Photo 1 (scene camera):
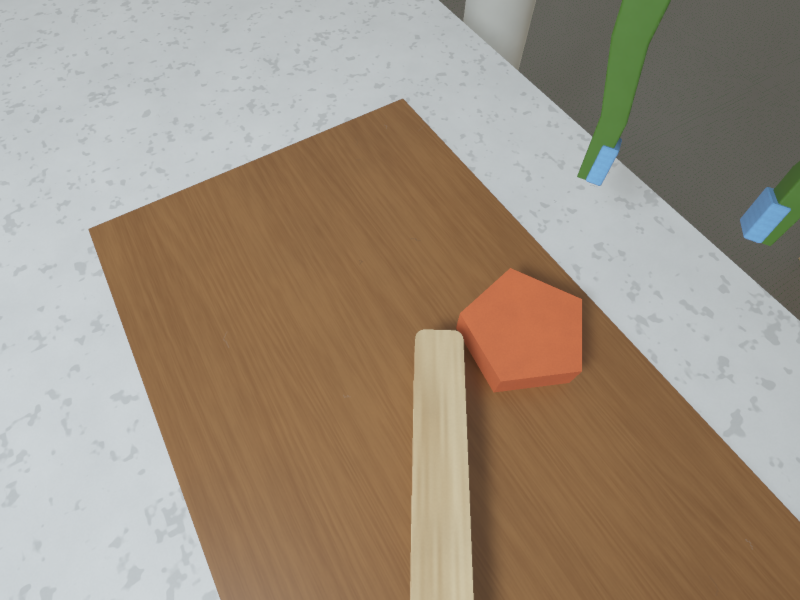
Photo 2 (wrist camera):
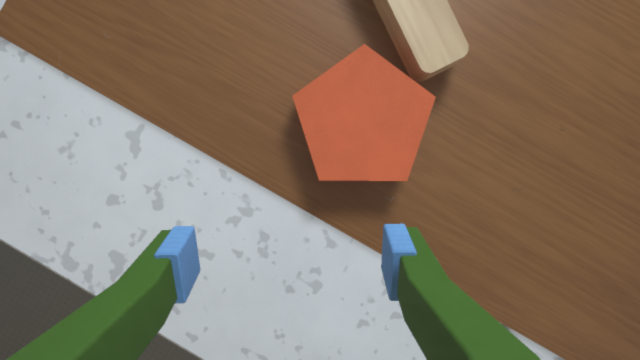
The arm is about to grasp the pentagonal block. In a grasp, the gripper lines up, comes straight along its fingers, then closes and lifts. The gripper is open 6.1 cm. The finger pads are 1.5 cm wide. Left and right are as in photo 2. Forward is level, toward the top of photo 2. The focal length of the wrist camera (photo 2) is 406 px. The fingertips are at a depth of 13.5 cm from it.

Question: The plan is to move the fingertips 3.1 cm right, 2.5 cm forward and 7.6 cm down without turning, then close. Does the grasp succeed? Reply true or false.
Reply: true

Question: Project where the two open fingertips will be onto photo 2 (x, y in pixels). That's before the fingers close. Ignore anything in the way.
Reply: [301, 172] and [419, 170]

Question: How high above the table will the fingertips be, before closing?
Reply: 1.0 cm

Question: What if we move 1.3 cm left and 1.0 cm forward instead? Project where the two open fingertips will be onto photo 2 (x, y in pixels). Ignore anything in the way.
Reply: [159, 220] and [343, 218]

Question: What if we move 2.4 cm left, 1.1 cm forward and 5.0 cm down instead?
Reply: [177, 202] and [311, 200]

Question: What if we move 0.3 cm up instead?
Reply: [195, 250] and [383, 248]

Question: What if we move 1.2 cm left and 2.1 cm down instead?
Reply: [182, 238] and [341, 236]
